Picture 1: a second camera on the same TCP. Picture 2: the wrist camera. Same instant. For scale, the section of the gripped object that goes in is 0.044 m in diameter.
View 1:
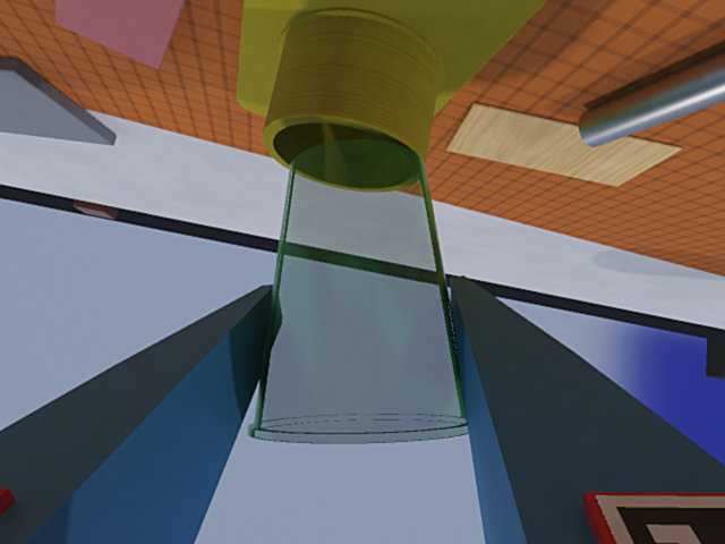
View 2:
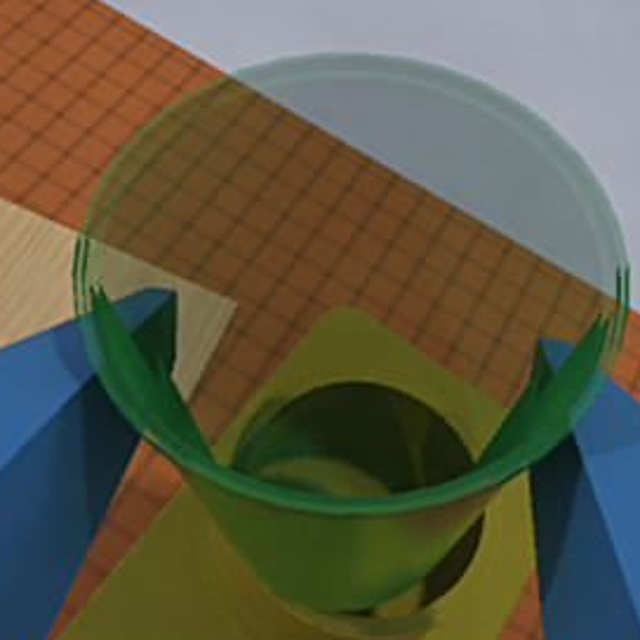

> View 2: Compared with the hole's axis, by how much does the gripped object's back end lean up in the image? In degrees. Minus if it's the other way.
1
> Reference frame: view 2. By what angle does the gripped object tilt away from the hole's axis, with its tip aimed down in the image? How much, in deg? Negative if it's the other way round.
1
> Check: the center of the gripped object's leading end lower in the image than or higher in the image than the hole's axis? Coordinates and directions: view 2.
lower
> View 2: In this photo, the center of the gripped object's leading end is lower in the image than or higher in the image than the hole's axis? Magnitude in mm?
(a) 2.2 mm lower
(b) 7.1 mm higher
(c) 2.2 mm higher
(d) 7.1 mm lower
a
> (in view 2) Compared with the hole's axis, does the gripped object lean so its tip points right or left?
right
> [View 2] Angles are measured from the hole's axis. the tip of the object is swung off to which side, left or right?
right
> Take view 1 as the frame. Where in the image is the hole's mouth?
(343, 160)
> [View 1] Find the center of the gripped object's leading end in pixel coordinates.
(357, 173)
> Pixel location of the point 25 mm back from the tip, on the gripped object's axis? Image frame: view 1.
(359, 247)
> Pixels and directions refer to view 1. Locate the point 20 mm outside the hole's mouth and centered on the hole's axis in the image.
(331, 216)
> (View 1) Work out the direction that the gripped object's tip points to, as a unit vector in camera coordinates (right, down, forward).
[-0.02, -0.97, 0.23]
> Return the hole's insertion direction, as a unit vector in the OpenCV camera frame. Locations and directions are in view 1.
[0.18, -0.97, 0.19]
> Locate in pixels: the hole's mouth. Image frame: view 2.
(368, 492)
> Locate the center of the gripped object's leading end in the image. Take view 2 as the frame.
(340, 490)
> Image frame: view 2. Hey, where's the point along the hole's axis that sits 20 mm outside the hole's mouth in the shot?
(396, 454)
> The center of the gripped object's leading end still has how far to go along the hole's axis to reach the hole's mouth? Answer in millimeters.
5.4 mm
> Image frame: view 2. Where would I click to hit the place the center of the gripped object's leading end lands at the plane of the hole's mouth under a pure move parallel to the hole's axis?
(333, 500)
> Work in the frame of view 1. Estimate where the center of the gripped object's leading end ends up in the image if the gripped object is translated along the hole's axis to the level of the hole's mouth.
(360, 158)
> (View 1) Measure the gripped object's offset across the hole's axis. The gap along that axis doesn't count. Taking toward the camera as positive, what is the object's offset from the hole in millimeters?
4.5 mm
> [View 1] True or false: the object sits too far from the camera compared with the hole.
False
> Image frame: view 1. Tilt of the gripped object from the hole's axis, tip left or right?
left
